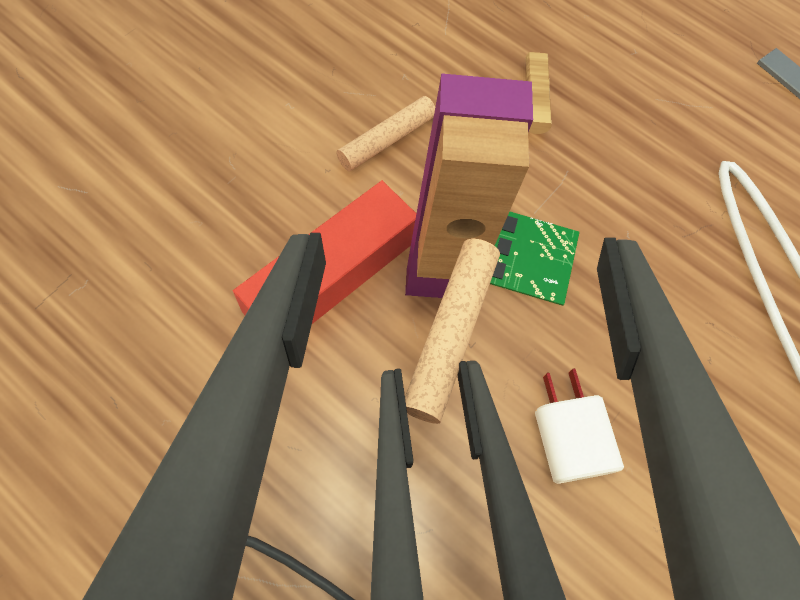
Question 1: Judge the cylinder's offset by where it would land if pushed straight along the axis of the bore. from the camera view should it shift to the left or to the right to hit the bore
to the left
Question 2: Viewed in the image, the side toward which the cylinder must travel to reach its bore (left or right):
Left
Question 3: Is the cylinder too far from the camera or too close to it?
Too close to the camera, by 3.0 mm.
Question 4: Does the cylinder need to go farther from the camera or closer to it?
Farther from the camera, by 3.0 mm.
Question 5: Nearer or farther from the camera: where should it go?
farther
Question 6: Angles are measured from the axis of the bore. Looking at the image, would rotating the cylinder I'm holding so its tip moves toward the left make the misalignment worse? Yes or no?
No
